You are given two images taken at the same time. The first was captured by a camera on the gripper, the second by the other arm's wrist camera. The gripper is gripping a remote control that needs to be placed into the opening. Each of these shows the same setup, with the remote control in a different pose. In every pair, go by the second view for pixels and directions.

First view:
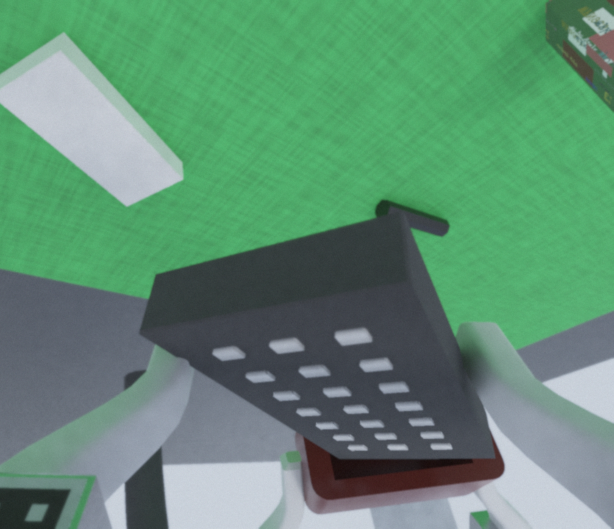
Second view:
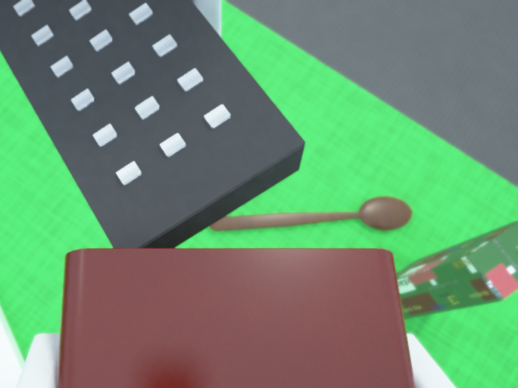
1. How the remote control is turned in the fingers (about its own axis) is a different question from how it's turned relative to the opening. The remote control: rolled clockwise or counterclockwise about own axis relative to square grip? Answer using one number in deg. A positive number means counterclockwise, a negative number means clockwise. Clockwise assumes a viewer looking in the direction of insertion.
-5
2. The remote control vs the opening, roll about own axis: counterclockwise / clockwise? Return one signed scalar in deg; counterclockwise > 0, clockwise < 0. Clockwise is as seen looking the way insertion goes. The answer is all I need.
-13
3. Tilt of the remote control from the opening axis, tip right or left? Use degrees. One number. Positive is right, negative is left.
29
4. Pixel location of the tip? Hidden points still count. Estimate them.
(214, 213)
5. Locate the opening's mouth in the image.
(216, 267)

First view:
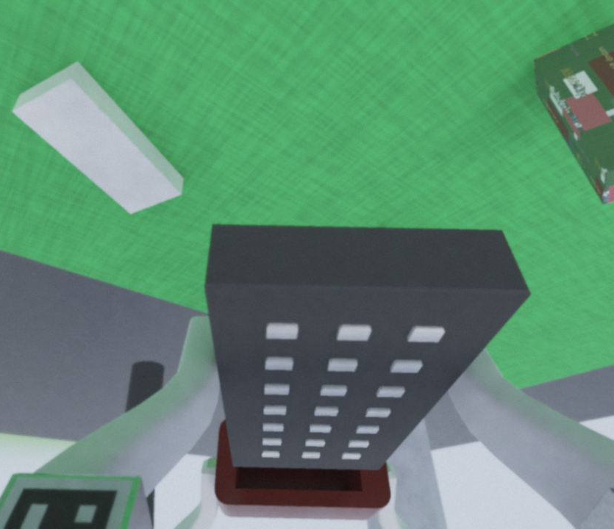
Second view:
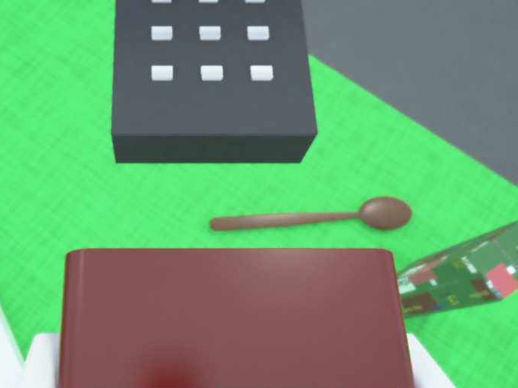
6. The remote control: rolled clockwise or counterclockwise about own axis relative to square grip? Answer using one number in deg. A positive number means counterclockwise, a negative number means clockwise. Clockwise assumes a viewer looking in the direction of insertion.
0
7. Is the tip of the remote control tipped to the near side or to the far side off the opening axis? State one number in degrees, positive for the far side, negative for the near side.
0
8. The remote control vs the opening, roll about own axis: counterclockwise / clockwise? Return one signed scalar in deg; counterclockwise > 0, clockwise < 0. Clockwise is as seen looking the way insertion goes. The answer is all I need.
0
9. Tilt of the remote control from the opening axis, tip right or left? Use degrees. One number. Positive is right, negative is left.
0
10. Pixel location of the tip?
(211, 150)
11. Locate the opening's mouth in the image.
(216, 267)

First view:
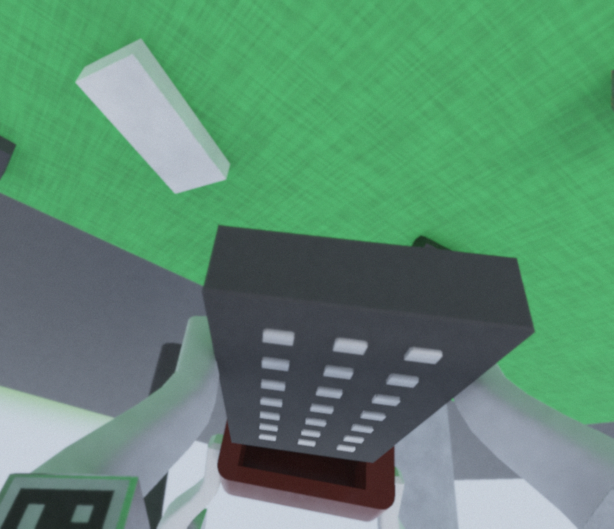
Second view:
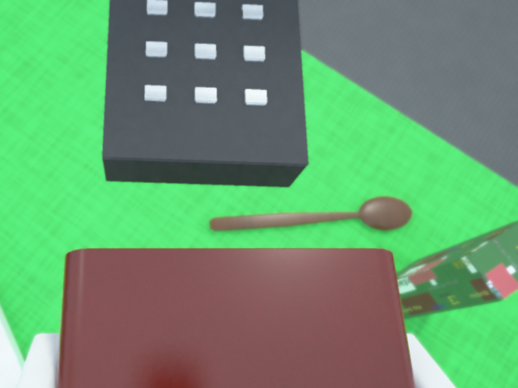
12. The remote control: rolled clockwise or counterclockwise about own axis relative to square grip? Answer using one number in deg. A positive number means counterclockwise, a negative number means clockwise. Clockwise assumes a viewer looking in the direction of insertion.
-6
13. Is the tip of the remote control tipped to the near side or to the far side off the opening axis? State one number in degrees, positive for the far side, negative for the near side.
4
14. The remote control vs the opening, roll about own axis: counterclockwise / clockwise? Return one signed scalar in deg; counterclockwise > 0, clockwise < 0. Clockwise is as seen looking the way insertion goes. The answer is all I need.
2
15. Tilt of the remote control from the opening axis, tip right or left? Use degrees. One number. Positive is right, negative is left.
-2
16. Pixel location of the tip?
(202, 174)
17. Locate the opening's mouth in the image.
(216, 267)

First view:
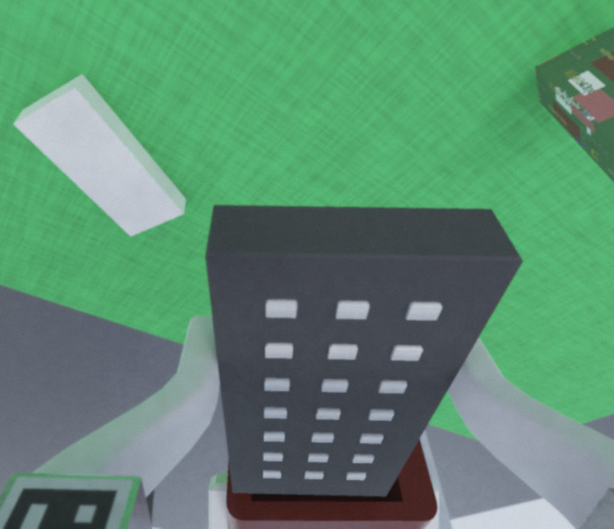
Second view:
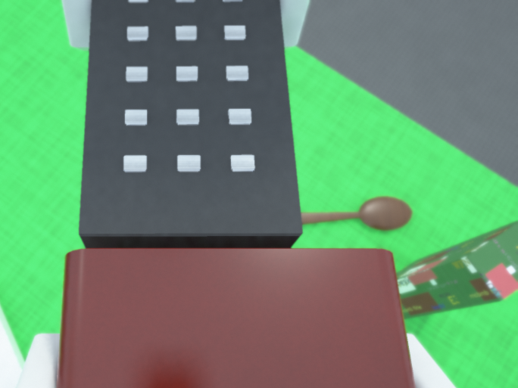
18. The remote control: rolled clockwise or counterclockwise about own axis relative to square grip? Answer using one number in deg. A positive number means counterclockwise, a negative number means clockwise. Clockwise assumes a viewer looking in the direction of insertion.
0
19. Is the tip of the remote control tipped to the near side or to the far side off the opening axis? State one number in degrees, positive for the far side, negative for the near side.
1
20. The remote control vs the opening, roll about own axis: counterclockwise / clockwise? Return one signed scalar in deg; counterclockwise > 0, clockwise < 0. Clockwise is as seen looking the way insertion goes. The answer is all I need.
-1
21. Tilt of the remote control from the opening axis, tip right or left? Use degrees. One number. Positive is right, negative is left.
0
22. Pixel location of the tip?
(188, 245)
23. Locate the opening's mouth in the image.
(216, 267)

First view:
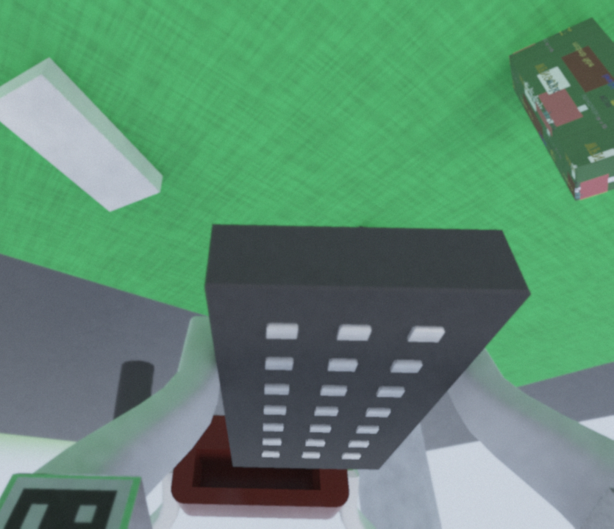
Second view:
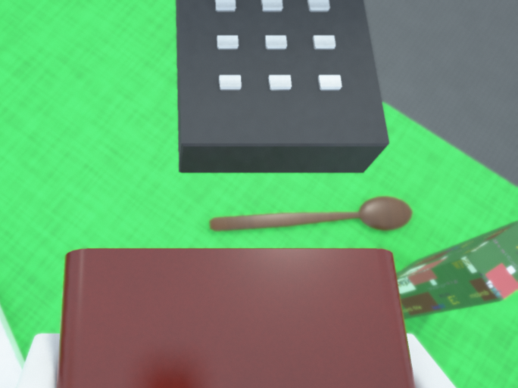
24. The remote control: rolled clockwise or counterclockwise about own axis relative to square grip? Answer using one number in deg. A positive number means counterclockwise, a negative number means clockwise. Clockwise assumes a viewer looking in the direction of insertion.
0
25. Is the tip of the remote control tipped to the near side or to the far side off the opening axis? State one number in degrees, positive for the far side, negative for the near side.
0
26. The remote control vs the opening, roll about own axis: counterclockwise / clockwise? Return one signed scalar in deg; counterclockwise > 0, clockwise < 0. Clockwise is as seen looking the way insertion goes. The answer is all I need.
0
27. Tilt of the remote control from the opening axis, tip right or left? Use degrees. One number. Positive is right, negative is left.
0
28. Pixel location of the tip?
(278, 160)
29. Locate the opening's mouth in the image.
(216, 267)
